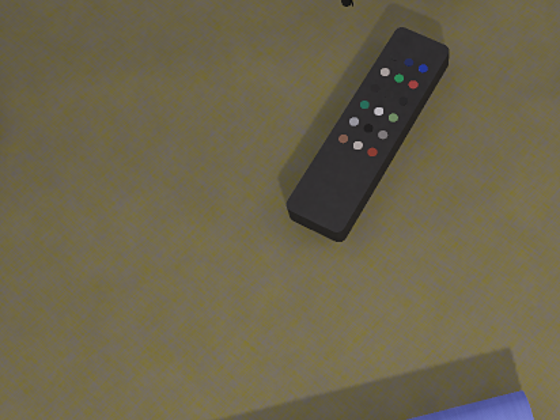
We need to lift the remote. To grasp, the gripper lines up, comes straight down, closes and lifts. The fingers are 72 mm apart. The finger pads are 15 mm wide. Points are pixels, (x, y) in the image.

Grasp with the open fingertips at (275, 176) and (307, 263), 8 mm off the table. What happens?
It slips out as the fingers close.
